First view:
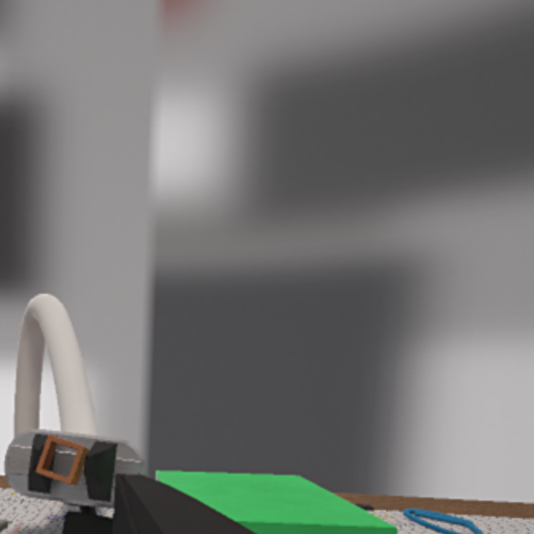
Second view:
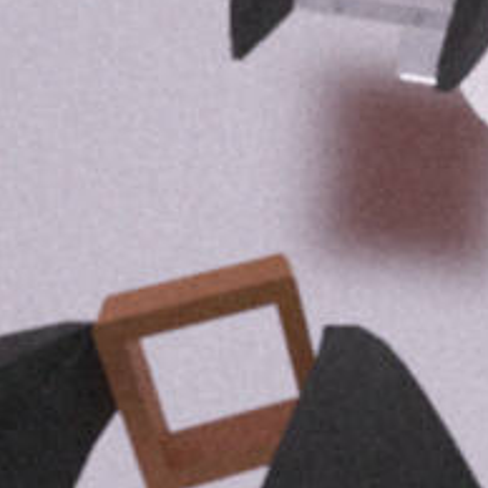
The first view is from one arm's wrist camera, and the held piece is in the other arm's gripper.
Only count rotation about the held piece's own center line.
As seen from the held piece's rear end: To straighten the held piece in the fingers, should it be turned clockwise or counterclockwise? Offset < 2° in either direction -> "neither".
clockwise
